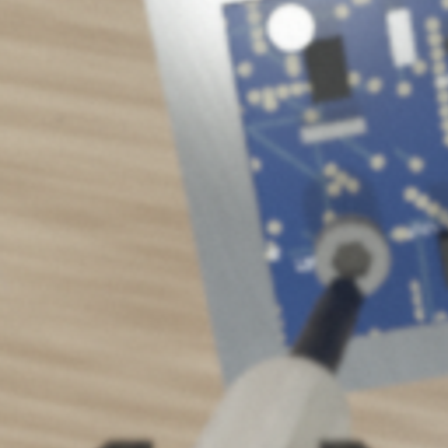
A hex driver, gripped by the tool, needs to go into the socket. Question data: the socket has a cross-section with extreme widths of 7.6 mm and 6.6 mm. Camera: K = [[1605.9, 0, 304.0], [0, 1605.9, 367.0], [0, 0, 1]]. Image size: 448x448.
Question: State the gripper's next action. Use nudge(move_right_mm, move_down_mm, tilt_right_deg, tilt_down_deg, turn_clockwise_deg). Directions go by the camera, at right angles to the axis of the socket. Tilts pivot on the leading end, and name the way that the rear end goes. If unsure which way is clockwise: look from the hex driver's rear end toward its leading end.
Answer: nudge(1.8, 0.4, 7, -1, -10)

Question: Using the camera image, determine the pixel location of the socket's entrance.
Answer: [352, 260]

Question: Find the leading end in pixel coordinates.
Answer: [343, 295]

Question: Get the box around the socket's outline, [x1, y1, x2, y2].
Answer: [331, 240, 373, 280]

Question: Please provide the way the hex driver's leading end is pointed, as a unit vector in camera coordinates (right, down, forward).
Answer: [0.13, -0.28, 0.95]

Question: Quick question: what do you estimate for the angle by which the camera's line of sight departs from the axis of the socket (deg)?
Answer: 11°

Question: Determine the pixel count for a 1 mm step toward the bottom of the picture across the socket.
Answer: 5.7

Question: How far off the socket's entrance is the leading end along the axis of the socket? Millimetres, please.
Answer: Unclear from nearly end-on: roughly 13 to 42 mm. A look from the side would help.

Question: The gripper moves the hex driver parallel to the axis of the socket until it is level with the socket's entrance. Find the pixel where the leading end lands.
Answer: [341, 258]
